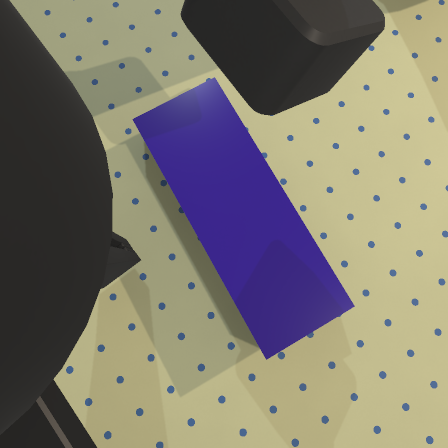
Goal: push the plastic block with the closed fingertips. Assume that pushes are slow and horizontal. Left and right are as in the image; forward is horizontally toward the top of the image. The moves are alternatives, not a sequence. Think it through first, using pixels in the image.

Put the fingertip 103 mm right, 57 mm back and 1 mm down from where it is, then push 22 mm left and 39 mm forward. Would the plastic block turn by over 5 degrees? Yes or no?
Center of mass: (237, 213)
Path: (327, 385) to (279, 301)
Looking along the push, its line passes 4 mm left of the center of mass.
That leaves almost no lever to turn it.
Answer: No

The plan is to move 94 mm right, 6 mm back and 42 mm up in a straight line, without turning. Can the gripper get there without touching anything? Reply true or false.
Path of the gripper's tip: (115, 263) to (333, 274)
Height above the table: 15 mm to 56 mm
Nothing is in the way.
Answer: true

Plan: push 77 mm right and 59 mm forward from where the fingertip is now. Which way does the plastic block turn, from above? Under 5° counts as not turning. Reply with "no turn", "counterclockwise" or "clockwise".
Center of mass: (237, 213)
Path: (115, 263) to (268, 150)
Looking along the push, its line passes 17 mm left of the center of mass.
Pushing on the left turns it clockwise.
Answer: clockwise

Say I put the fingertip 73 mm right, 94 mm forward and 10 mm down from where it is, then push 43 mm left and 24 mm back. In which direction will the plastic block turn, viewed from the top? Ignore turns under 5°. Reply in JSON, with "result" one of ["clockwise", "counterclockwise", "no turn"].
Center of mass: (237, 213)
Path: (258, 99) to (182, 139)
Looking along the push, its line passes 53 mm right of the center of mass.
Pushing on the right turns it counterclockwise.
Answer: {"result": "counterclockwise"}

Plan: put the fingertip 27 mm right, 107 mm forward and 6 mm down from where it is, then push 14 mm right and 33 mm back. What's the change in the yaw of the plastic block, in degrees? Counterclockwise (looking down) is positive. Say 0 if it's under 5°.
Center of mass: (237, 213)
Path: (176, 72) to (200, 128)
The line of the push goes through the center of mass.
That leaves almost no lever to turn it.
Answer: 0

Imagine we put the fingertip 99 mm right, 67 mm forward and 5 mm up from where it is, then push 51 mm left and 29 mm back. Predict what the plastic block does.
Center of mass: (237, 213)
Path: (312, 132) to (213, 185)
Looking along the push, its line passes 17 mm right of the center of mass.
Pushing on the right turns it counterclockwise.
Answer: It slides, and turns counterclockwise by about 30° (seen from above).
